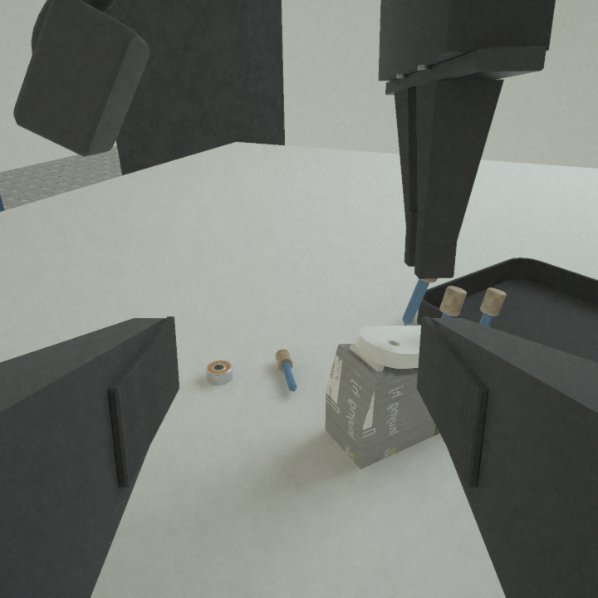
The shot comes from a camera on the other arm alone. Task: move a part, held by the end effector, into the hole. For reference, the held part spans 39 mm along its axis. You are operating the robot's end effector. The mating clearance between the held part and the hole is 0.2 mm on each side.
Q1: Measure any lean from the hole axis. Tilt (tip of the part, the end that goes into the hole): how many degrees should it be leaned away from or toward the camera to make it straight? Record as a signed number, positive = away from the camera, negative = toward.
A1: -12°

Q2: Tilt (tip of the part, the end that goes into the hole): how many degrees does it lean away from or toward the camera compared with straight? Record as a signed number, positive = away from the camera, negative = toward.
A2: 12°

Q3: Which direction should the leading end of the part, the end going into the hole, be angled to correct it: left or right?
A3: right
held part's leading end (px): (405, 325)
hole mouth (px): (393, 342)
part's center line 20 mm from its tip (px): (420, 289)
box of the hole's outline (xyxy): [388, 340, 399, 345]
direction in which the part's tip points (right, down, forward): [-0.23, 0.82, 0.52]
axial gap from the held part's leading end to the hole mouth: 10 mm
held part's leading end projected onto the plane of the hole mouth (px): (398, 345)
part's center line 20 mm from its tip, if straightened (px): (417, 285)
